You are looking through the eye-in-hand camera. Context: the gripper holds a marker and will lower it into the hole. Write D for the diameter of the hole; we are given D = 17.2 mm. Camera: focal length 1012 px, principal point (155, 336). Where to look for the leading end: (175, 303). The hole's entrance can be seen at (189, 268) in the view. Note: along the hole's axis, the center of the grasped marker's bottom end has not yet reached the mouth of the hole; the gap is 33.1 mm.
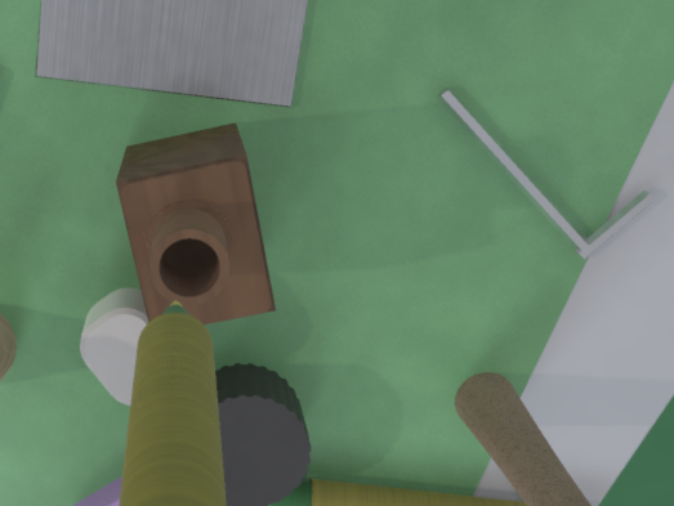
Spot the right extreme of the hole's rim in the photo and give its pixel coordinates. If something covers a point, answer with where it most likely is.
(220, 267)
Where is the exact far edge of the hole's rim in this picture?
(189, 297)
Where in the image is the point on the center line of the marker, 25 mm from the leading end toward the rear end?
(175, 338)
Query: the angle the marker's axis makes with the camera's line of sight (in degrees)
18 degrees
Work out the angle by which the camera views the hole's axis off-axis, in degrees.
16 degrees
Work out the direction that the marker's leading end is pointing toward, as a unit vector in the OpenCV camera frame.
[0.02, -0.34, 0.94]
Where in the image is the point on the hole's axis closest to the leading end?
(190, 305)
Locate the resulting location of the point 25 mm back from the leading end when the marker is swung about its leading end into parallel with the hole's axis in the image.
(175, 338)
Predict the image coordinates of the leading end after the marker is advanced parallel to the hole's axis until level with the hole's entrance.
(176, 267)
